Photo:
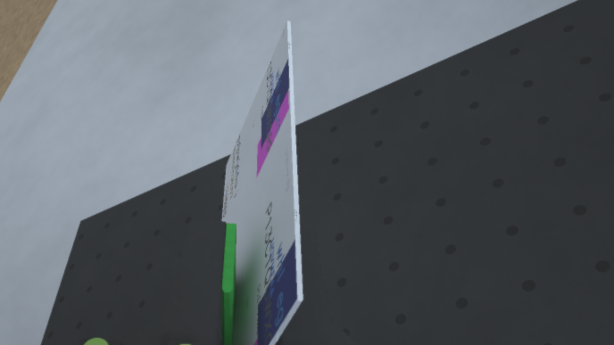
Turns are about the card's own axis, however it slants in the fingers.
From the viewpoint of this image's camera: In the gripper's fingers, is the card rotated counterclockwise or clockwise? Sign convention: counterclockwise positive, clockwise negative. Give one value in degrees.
-17
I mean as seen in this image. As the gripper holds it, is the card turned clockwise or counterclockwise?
clockwise
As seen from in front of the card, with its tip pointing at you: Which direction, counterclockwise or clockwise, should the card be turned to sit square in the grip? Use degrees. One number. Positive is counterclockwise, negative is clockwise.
-17
